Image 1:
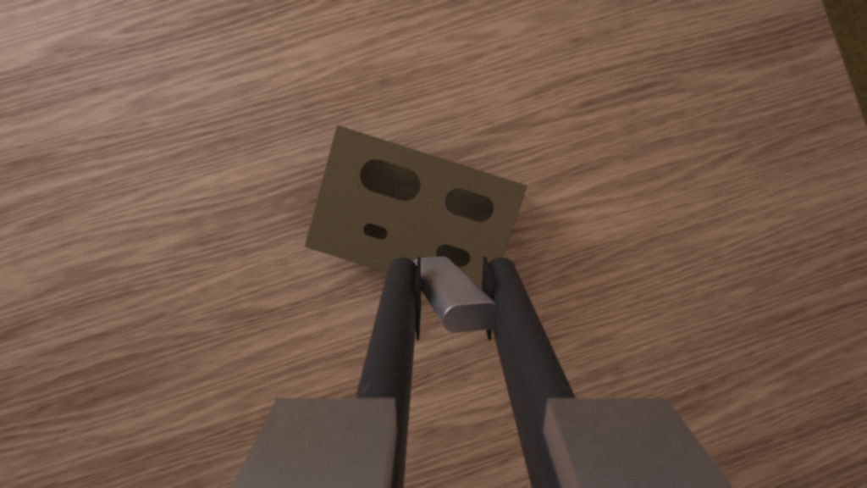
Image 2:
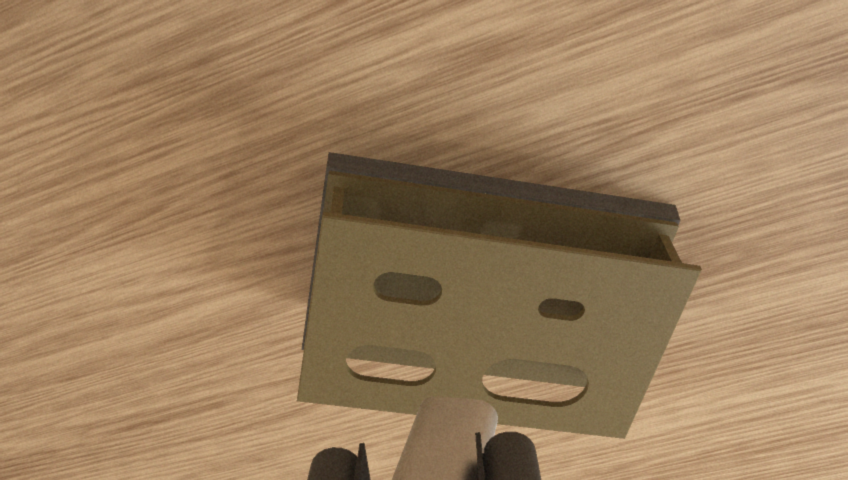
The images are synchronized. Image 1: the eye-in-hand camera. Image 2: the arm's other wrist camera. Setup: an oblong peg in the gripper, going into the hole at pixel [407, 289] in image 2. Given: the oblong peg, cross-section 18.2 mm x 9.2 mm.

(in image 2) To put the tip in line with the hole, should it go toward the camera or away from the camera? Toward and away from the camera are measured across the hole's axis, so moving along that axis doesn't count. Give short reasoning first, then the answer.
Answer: Tip at x=458, y=412, hole at x=407, y=289
Gap along the axis ≈ 44.9 mm
Pushed straight in, it lands at x=448, y=293
Its miss has a component of 6.3 px away from the camera
Scale that way ≈ 2.94 px/mm
Offset = 6.3 / 2.94 = 2.1 mm
=> Toward
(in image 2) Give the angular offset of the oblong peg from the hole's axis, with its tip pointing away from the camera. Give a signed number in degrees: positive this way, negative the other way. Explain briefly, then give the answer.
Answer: Tip at x=458, y=412
10 mm back along its center line: x=449, y=443
If it were straight, that would be at x=461, y=446
The difference has a component of 2.4 px toward the camera
At about 3.21 px/mm, that's 2.4 / 3.21 = 0.7 mm
Its tail end leans asin(0.7 / 10) = 4° that way, so its tip points away from the camera
=> 4
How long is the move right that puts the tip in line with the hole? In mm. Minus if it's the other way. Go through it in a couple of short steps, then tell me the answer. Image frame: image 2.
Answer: Tip at x=458, y=412, hole at x=407, y=289
Gap along the axis ≈ 44.9 mm
Pushed straight in, it lands at x=448, y=293
Its miss has a component of 40.4 px right
Scale that way ≈ 3.68 px/mm
Offset = 40.4 / 3.68 = 11.0 mm
=> -11.0
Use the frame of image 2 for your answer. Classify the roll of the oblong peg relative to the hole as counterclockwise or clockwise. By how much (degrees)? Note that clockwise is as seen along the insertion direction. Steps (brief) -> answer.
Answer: Across its tip, its midline runs from x=420, y=409 to x=497, y=416
Matched to the hole, that would run from x=421, y=400 to x=496, y=425
So it's rolled about 17° counterclockwise
=> Counterclockwise, 17 degrees
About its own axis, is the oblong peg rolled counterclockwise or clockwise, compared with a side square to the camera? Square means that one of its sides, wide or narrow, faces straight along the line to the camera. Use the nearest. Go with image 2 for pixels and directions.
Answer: Counterclockwise
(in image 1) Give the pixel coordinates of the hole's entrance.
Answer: x=453, y=256
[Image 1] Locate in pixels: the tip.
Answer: x=431, y=267
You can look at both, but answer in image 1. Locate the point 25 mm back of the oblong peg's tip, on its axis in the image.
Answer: x=447, y=287
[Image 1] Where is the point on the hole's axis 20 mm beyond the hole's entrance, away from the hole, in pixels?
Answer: x=454, y=263
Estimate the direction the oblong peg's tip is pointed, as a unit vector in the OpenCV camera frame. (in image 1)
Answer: [-0.24, -0.23, 0.94]
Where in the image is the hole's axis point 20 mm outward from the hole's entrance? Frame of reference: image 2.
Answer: x=408, y=337
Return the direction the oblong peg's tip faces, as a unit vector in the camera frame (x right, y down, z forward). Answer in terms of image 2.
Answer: [0.24, -0.48, 0.84]
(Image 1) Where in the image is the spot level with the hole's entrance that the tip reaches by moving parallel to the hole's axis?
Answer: x=433, y=250
